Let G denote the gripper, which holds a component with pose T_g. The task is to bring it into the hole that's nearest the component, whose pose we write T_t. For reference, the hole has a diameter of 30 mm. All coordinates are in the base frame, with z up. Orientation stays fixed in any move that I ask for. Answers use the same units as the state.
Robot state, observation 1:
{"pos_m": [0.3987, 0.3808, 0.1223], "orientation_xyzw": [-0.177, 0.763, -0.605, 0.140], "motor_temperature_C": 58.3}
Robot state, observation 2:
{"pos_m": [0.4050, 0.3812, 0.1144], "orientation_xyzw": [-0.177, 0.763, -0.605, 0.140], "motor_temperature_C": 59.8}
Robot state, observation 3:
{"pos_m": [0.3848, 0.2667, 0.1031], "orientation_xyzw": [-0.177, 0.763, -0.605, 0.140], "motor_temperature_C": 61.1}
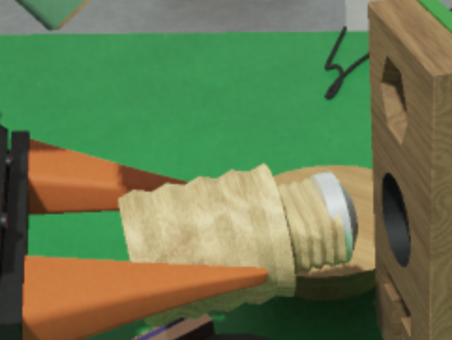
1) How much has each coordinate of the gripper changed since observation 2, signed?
[-0.0202, -0.1145, -0.0113]
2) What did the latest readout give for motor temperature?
61.1 C
